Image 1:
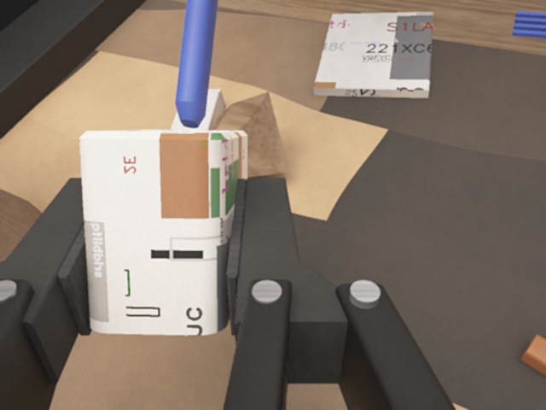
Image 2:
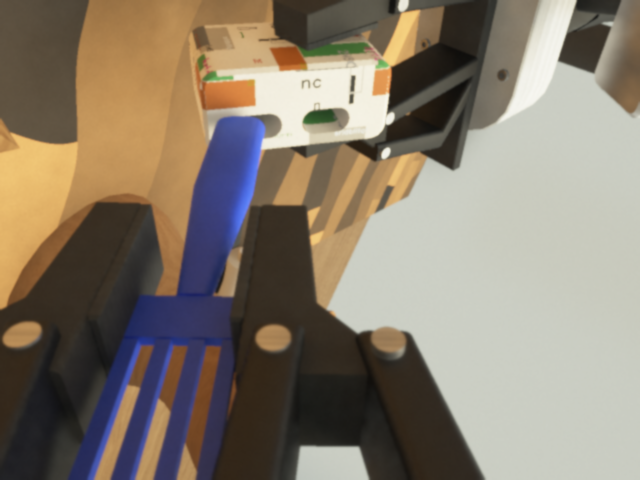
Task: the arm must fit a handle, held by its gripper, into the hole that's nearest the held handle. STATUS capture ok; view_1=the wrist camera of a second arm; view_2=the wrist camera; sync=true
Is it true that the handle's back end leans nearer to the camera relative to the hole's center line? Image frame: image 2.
yes

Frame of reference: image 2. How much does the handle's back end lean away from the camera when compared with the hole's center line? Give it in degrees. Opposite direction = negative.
-8

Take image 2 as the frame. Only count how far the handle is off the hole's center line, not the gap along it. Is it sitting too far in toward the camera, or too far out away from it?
Too far in toward the camera

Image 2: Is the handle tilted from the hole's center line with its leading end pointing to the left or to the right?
right

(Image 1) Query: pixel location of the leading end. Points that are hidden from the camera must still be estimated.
(189, 124)

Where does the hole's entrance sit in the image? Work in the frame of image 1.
(174, 130)

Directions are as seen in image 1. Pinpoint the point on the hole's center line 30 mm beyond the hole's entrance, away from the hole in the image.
(171, 6)

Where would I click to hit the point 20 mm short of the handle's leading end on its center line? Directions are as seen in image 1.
(197, 51)

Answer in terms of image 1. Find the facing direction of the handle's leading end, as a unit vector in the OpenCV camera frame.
[-0.09, 0.99, -0.10]

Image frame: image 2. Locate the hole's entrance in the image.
(257, 127)

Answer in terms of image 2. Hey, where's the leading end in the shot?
(241, 122)

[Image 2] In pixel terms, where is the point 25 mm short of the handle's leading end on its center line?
(230, 164)

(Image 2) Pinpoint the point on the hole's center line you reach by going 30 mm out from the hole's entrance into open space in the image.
(278, 183)

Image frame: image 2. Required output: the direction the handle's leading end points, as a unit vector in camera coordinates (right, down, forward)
[0.00, -0.59, 0.81]

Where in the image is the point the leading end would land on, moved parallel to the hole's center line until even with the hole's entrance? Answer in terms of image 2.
(241, 120)

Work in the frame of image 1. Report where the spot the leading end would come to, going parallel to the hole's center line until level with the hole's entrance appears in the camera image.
(189, 130)
